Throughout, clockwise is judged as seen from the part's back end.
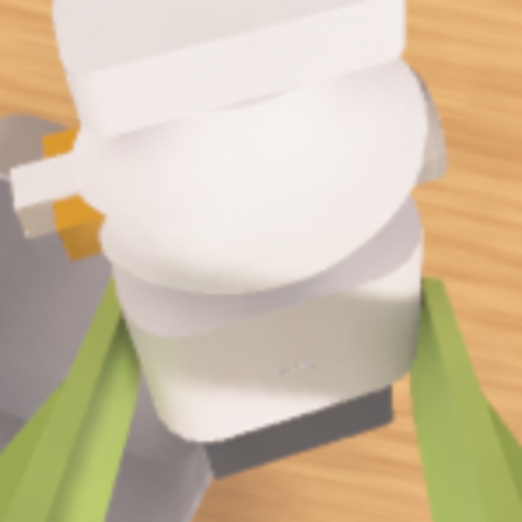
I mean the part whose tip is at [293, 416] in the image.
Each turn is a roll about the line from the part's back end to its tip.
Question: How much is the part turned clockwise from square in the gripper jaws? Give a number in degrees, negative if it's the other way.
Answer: -18

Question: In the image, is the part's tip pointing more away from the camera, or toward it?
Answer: away
